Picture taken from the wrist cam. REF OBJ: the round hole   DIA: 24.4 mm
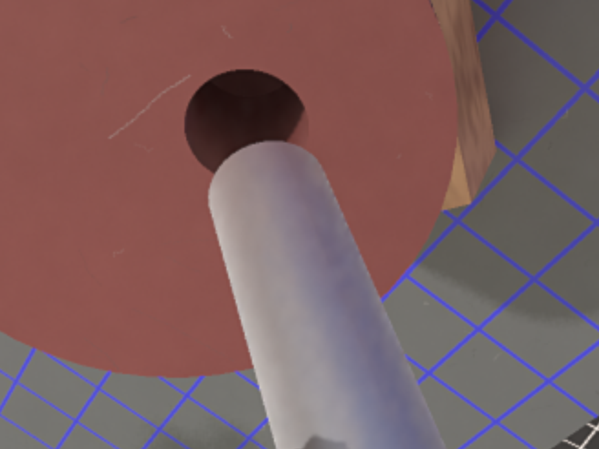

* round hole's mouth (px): (247, 128)
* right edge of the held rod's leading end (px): (313, 185)
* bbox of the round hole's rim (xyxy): [184, 69, 308, 182]
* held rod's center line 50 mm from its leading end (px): (333, 375)
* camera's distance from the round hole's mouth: 21.7 cm
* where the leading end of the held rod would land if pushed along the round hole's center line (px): (265, 112)
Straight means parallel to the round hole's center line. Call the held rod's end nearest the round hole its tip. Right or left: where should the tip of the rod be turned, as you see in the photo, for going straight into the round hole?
right
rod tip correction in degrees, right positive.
10
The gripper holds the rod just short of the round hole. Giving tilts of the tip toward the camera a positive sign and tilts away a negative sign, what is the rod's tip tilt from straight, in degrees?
+3°
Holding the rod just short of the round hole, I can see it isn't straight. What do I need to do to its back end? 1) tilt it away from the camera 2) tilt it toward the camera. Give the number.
2
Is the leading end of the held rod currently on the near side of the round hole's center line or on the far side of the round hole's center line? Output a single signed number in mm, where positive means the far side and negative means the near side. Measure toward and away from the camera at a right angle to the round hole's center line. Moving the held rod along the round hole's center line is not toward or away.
-3
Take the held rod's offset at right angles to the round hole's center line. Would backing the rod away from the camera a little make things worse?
No
